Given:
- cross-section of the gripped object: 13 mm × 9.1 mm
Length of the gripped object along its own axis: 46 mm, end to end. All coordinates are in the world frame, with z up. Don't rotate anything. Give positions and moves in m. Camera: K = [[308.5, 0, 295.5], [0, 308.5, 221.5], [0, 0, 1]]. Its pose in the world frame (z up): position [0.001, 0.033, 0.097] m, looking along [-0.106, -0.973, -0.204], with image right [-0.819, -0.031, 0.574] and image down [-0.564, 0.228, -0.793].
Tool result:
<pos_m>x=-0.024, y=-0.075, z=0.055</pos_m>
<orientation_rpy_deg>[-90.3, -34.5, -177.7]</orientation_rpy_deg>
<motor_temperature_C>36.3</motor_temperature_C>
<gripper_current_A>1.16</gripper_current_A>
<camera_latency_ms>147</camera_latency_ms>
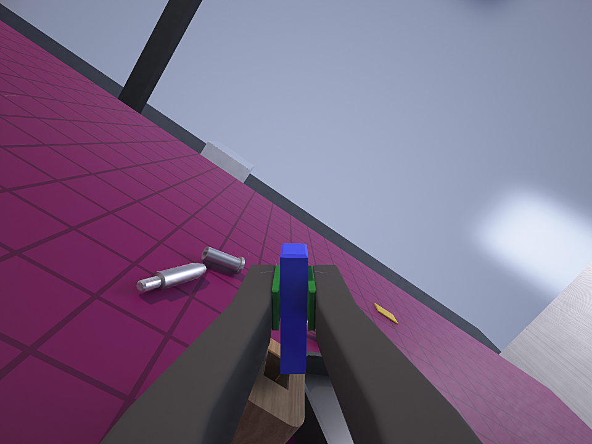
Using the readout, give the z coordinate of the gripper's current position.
0.055 m
